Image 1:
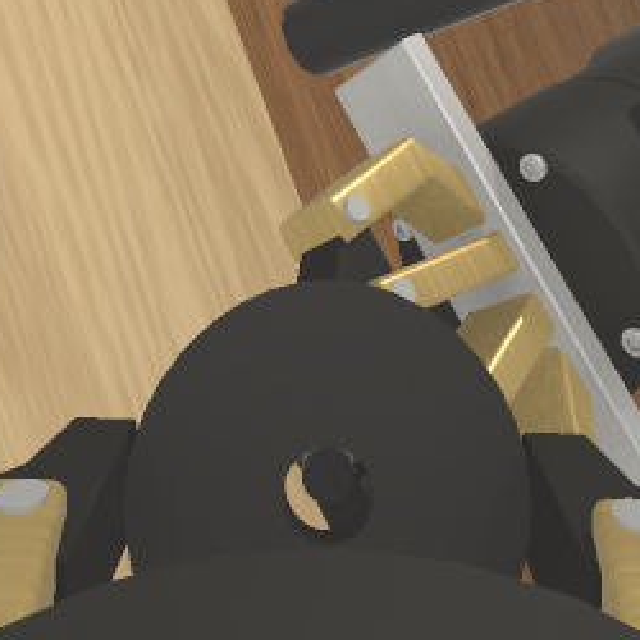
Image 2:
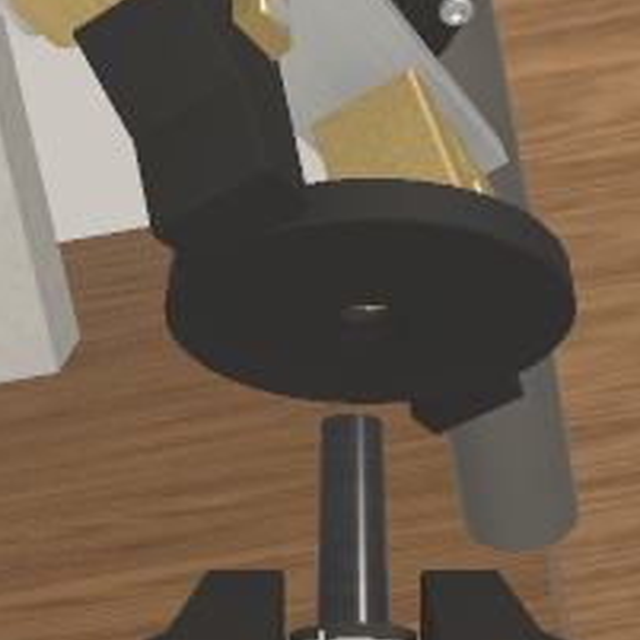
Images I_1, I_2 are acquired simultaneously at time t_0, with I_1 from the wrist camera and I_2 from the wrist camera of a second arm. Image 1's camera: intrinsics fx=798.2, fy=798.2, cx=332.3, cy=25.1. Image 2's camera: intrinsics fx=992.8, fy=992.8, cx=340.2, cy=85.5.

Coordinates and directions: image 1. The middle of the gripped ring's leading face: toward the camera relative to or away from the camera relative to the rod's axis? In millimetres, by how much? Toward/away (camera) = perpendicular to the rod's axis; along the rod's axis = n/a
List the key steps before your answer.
Image 1: leading end at (328,482), rod at (328,475)
Image 2: leading end at (369,326), rod at (351,425)
Let g be the gap along the axis, d the offset away from image 1's camera, and s the offset to the right in image 1
s ≈ 0.0 mm
In image 1 it looks 0.7 mm out along the axis: 0.28 g + 0.96 d = 0.7
In image 2 it looks 9.9 mm out along the axis: 0.94 g - 0.16 d + 0.31 s = 9.9
Solving: g = 10.2 mm, d = -2.2 mm
=> toward, 2.2 mm
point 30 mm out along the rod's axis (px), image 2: (349,176)
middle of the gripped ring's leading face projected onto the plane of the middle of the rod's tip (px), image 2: (371,421)
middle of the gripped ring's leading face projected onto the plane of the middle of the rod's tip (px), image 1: (327,455)
